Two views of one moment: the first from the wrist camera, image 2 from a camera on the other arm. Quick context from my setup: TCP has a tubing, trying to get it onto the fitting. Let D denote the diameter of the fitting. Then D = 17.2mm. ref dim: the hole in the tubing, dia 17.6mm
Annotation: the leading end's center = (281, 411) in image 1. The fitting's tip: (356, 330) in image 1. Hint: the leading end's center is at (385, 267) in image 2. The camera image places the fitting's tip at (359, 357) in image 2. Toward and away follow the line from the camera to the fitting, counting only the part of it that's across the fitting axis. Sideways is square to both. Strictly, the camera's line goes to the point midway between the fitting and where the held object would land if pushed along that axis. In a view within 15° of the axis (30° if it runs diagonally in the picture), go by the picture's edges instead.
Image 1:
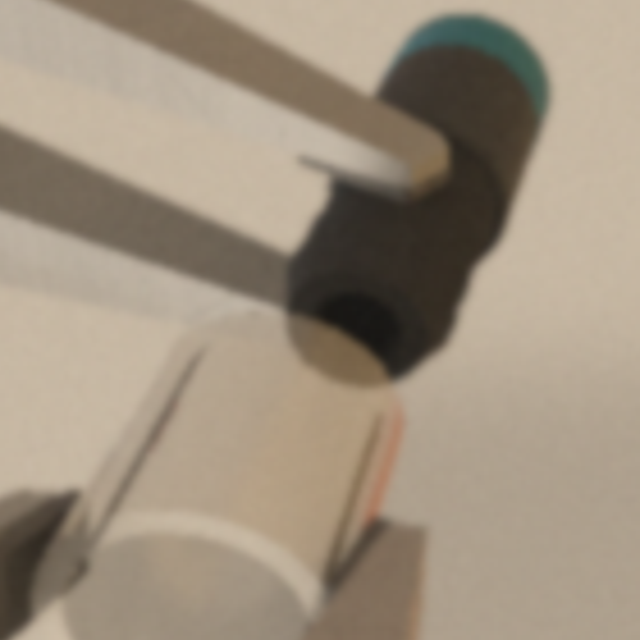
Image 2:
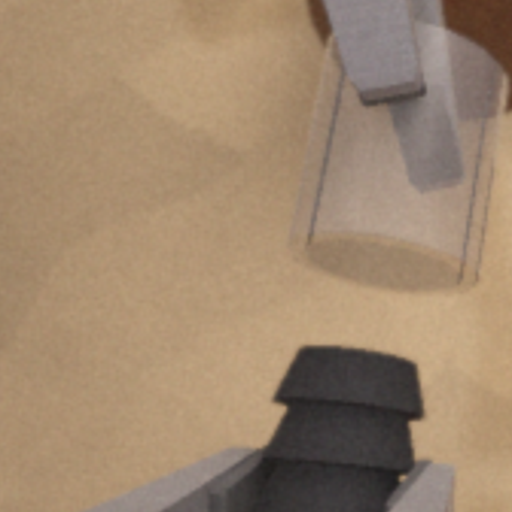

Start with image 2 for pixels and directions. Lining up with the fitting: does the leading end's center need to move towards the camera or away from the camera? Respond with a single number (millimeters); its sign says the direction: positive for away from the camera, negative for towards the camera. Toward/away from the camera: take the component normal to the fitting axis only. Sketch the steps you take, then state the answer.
Image 2: leading end at (385, 267), fitting at (359, 357)
Image 1: leading end at (281, 411), fitting at (356, 330)
Let g be the gap along the axis, d the offset away from image 2's camera, and s the offset to the right in image 2
s ≈ 1.3 mm
In image 2 it looks 11.1 mm out along the axis: 0.99 g - 0.16 d = 11.1
In image 1 it looks -2.9 mm across the axis (right is positive): 0.78 d + 0.62 s = -2.9
Solving: g = 10.4 mm, d = -4.8 mm
So: 4.8
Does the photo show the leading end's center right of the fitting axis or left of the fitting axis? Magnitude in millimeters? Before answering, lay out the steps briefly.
Leading end at (385, 267), fitting at (359, 357)
Gap along the axis ≈ 10.5 mm
Pushed straight on, it lands at (371, 352)
Its miss has a component of 11.5 px right
Scale that way ≈ 9.07 px/mm
Offset = 11.5 / 9.07 = 1.3 mm
So: right, 1.3 mm
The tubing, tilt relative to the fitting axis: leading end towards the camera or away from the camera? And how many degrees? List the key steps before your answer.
Leading end at (385, 267)
20 mm back along its center line: (412, 116)
If it were straight, that would be at (411, 113)
The difference has a component of 2.8 px away from the camera
At about 3.26 px/mm, that's 2.8 / 3.26 = 0.9 mm
Its rear end leans asin(0.9 / 20) = 3° that way, so its leading end points towards the camera
So: towards, 3 degrees
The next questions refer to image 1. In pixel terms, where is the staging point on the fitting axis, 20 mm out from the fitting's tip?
(295, 459)
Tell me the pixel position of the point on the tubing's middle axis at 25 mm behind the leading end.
(195, 607)
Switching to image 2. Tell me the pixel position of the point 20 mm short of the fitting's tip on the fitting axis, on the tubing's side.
(385, 202)
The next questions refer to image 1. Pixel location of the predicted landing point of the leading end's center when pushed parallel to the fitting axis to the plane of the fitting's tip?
(313, 348)
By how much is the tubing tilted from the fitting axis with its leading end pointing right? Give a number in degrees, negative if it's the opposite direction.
-2
